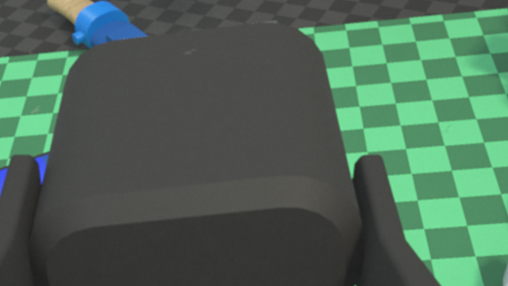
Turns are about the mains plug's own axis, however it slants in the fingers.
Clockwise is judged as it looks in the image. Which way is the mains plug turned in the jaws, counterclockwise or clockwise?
Counterclockwise
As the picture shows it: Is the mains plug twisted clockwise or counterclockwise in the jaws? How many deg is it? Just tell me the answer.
Counterclockwise, 7.7°
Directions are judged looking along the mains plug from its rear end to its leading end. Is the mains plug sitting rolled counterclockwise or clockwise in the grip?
Counterclockwise
